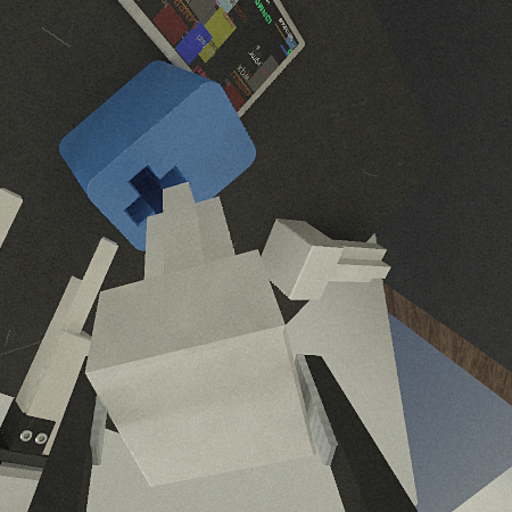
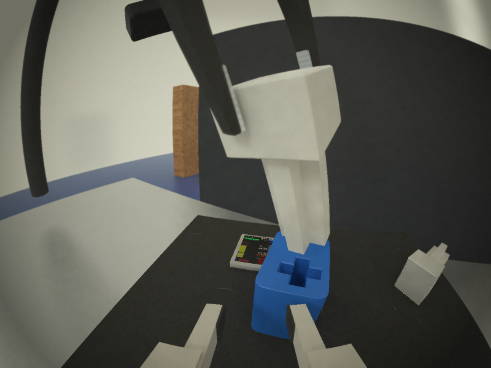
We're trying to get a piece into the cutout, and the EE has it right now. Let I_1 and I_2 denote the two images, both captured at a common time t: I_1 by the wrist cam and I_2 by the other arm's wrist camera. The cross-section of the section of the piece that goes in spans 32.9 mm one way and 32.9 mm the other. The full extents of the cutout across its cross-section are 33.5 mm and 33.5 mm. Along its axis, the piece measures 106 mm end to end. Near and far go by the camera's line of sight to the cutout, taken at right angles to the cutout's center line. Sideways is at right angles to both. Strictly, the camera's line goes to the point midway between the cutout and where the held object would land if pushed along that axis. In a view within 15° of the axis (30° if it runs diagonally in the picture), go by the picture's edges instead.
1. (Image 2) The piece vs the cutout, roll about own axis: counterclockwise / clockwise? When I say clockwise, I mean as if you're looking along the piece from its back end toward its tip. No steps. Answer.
clockwise
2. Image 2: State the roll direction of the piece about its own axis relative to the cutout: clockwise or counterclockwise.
clockwise
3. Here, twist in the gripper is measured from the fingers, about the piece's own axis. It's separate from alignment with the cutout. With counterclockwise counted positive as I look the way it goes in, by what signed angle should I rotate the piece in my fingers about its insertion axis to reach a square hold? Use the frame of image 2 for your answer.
-18°
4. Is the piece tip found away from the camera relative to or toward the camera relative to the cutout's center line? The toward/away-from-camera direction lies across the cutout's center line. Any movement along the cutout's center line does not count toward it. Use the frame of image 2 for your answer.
away
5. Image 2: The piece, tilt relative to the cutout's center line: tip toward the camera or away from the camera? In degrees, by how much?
away, 19°
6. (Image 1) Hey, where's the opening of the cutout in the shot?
(157, 196)
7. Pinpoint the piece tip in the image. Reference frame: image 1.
(186, 216)
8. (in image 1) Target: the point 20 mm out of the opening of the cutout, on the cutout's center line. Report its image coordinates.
(173, 213)
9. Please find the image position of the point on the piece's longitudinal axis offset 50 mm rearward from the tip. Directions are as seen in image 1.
(193, 282)
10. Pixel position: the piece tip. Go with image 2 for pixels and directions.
(305, 235)
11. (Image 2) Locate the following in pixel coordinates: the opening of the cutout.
(300, 270)
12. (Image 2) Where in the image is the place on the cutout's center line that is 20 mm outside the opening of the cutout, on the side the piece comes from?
(305, 250)
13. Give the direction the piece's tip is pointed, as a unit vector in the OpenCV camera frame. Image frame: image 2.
[0.28, 0.83, 0.47]
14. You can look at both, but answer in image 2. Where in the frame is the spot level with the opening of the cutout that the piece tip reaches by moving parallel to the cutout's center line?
(298, 267)
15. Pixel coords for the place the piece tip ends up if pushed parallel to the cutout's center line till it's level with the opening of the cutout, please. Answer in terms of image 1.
(159, 190)
